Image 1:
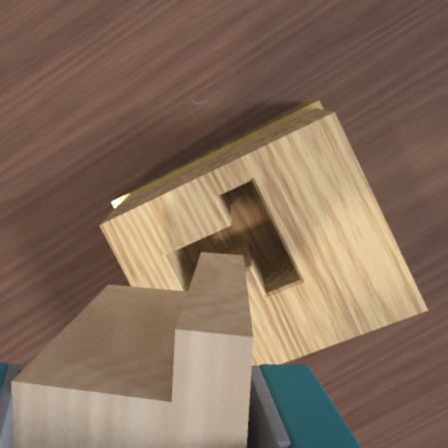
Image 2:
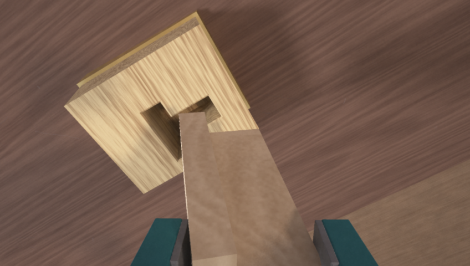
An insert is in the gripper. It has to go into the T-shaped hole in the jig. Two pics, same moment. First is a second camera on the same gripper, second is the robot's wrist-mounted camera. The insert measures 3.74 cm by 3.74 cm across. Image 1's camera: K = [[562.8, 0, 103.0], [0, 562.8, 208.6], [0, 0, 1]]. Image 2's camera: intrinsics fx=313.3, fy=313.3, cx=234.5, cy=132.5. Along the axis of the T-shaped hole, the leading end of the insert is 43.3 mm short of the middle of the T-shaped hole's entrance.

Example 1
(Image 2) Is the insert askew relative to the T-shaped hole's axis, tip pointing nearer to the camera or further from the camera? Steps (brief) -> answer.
Tip at (220, 144)
50 mm back along its center line: (242, 224)
If it were straight, that would be at (239, 212)
The difference has a component of 13.7 px further from the camera
At about 2.18 px/mm, that's 13.7 / 2.18 = 6.3 mm
Its rear end leans asin(6.3 / 50) = 7° that way, so its tip points nearer to the camera
Final answer: nearer
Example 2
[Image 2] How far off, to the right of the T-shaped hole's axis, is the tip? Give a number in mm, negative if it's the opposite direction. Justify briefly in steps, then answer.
Tip at (220, 144), T-shaped hole at (187, 122)
Gap along the axis ≈ 43.3 mm
Pushed straight in, it lands at (210, 111)
Its miss has a component of 24.7 px to the right
Scale that way ≈ 1.65 px/mm
Offset = 24.7 / 1.65 = 15.0 mm
Final answer: +15.0
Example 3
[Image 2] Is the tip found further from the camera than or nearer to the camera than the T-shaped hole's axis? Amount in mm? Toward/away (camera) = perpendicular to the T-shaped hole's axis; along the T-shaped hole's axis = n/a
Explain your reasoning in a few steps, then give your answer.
Image 2: tip at (220, 144), T-shaped hole at (187, 122)
Image 1: tip at (171, 315), T-shaped hole at (224, 253)
Let g be the gap along the axis, d the offset away from image 2's camera, and s the offset to the right in image 2
s ≈ 15.0 mm
In image 2 it looks 12.1 mm out along the axis: 0.41 g + 0.91 d - 0.09 s = 12.1
In image 1 it looks 17.7 mm out along the axis: 0.28 g - 0.96 d + 0.07 s = 17.7
Solving: g = 43.3 mm, d = -4.7 mm
Final answer: nearer, 4.7 mm
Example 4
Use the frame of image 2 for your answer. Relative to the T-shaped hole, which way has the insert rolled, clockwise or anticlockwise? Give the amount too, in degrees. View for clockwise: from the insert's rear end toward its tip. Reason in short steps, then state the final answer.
Across its tip, its midline runs from (181, 147) to (257, 141)
Matched to the T-shaped hole, that would run from (187, 162) to (254, 126)
So it's rolled about 29° clockwise
Final answer: clockwise, 29 degrees
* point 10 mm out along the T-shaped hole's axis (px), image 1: (224, 262)
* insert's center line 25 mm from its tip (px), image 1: (161, 342)
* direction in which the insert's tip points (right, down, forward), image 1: [0.22, -0.08, 0.97]
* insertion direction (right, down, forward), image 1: [0.21, -0.21, 0.96]
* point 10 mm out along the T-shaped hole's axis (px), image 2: (188, 129)
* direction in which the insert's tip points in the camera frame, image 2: [-0.19, -0.54, 0.82]
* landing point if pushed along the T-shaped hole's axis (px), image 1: (182, 268)
